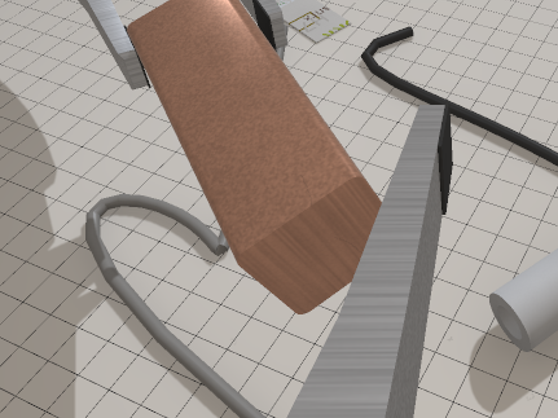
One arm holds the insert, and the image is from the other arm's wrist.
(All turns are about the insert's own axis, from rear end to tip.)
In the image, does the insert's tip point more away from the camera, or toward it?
Toward
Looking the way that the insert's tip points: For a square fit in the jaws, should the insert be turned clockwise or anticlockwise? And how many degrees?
Anticlockwise, 20 degrees
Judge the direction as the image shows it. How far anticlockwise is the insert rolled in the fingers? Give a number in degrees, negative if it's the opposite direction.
+20
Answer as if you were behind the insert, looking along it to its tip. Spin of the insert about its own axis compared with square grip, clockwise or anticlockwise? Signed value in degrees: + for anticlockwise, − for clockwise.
-20
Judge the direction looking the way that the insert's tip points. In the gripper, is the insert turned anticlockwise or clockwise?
Clockwise
